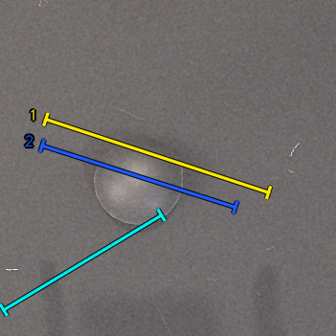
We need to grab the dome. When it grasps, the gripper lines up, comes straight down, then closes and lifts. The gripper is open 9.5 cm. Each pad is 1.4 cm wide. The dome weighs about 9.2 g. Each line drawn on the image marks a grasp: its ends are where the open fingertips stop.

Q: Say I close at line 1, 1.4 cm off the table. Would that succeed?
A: No.
